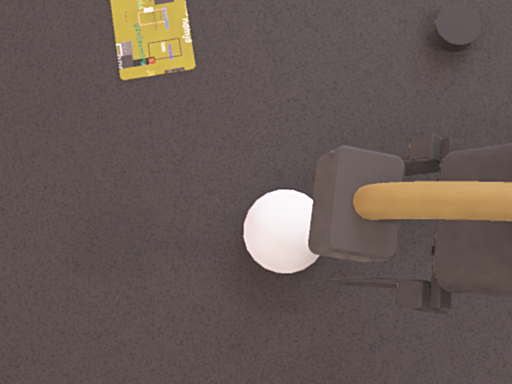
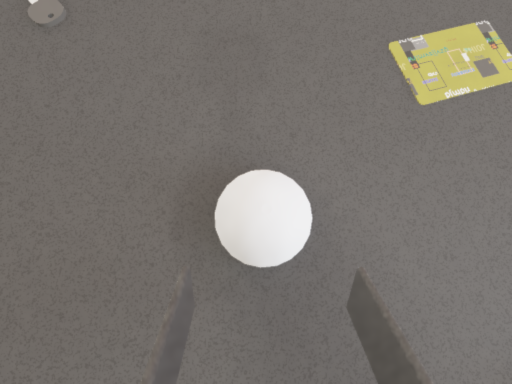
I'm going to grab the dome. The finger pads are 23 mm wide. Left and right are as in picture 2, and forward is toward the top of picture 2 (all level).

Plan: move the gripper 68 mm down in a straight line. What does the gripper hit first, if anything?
The table
